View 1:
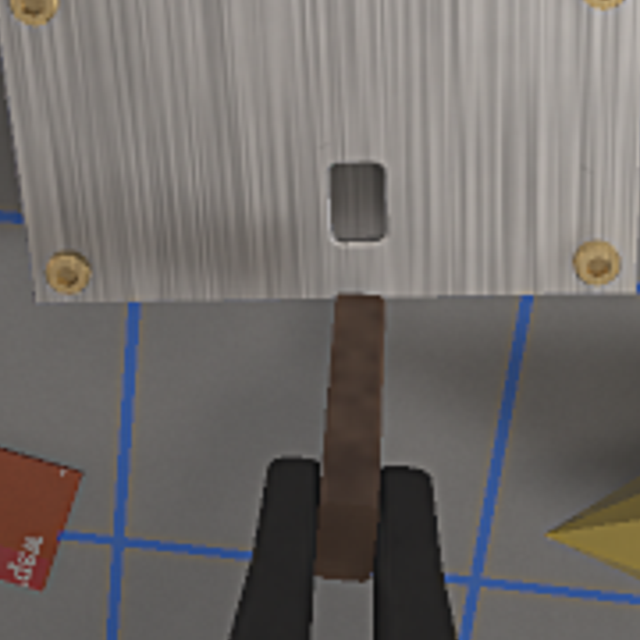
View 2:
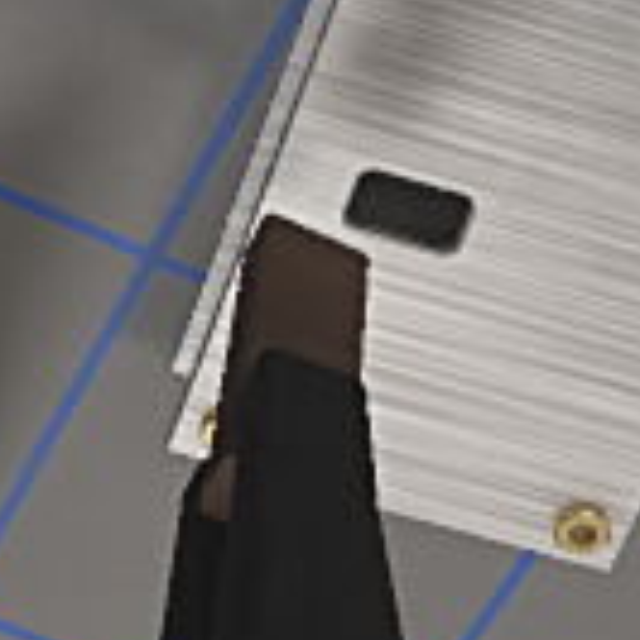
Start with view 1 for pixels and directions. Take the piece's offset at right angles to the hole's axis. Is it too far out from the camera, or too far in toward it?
Too far out from the camera, 10.6 mm.

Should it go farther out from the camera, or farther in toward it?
Farther in toward the camera, 10.6 mm.

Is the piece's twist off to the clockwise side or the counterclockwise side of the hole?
clockwise

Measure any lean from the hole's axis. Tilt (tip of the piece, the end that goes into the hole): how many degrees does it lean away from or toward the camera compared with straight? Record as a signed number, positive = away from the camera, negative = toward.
-4.0°

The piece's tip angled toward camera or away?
toward

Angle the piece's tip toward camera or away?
away
